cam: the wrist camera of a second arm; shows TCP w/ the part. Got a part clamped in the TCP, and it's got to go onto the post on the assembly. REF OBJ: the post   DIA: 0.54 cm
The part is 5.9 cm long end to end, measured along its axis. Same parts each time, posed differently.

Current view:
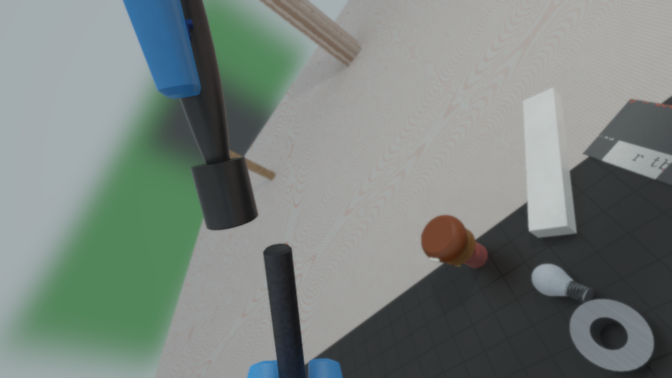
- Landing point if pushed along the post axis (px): (236, 241)
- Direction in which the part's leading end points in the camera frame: [0.17, 0.96, 0.20]

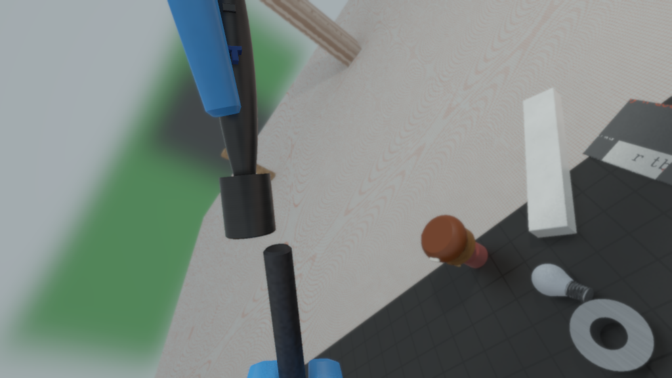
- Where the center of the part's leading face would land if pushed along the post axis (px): (251, 237)
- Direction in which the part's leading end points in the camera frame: [0.09, 0.99, 0.06]

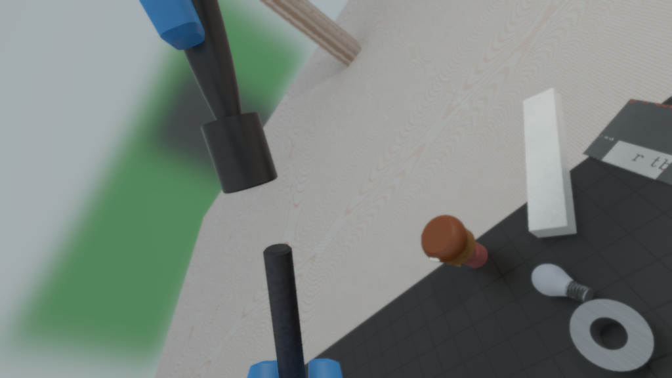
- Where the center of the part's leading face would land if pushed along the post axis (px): (259, 245)
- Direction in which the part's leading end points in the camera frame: [0.26, 0.95, 0.17]

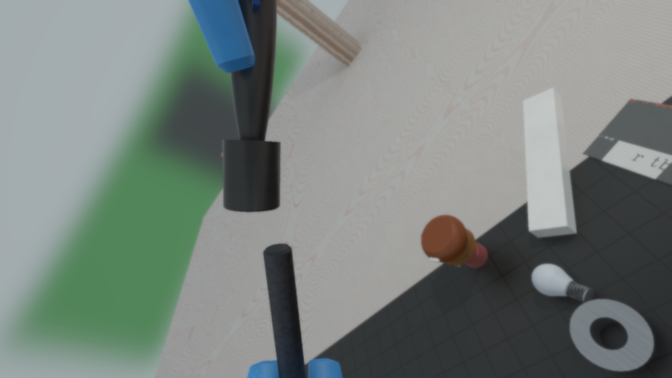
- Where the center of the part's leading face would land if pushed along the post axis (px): (257, 246)
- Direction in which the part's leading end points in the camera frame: [-0.03, 0.99, 0.12]

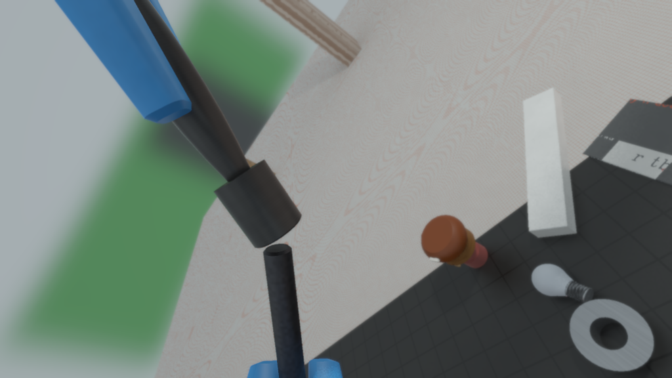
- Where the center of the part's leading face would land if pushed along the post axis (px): (281, 249)
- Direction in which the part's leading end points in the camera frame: [0.52, 0.82, 0.23]

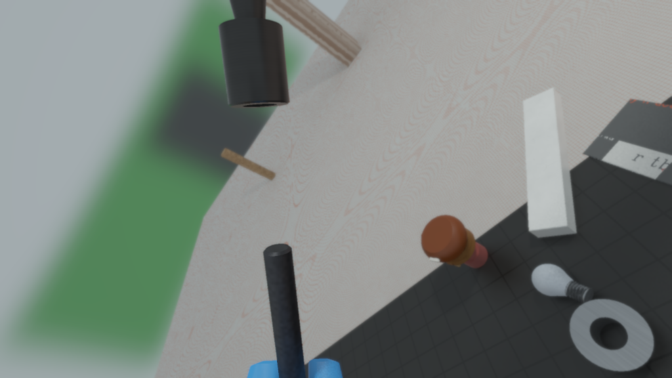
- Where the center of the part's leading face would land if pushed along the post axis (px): (276, 247)
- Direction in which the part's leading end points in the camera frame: [0.07, 0.98, 0.19]
